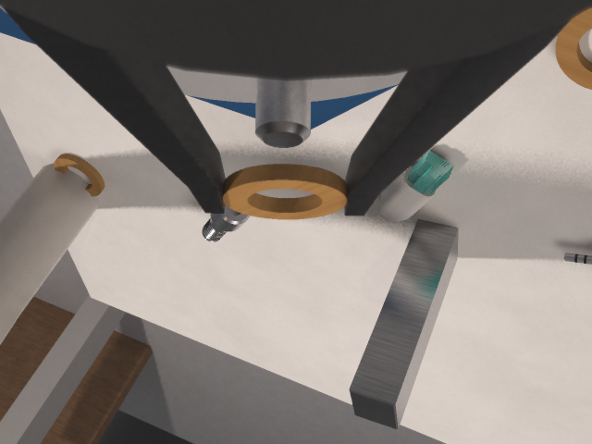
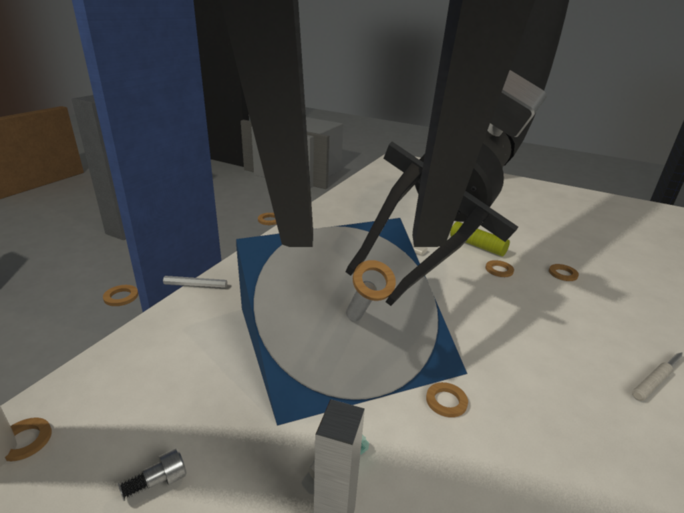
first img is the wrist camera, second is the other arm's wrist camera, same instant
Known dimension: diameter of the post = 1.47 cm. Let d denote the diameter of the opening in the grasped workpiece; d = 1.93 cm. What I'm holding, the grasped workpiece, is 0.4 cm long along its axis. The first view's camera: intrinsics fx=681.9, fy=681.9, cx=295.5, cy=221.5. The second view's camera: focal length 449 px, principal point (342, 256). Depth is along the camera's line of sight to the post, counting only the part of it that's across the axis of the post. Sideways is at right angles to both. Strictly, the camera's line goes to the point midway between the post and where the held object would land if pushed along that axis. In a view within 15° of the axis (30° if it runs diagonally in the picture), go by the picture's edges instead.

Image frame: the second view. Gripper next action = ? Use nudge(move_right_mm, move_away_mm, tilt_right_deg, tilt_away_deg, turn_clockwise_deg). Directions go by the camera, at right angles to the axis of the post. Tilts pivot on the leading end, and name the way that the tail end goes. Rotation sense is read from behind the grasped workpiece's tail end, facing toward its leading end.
nudge(-0.8, 0.6, 0, 0, 0)
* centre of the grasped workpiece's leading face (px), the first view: (285, 186)
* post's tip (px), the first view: (282, 140)
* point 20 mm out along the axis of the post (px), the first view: (281, 212)
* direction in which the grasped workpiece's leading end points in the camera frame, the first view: [0.01, -0.96, 0.29]
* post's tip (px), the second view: (368, 288)
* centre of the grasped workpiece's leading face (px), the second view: (373, 281)
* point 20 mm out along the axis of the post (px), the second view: (375, 275)
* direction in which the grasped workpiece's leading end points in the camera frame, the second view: [-0.21, 0.52, 0.83]
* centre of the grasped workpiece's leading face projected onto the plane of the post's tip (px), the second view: (368, 289)
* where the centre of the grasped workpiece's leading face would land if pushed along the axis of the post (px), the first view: (286, 140)

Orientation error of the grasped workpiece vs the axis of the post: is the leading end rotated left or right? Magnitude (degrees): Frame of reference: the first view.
0 deg
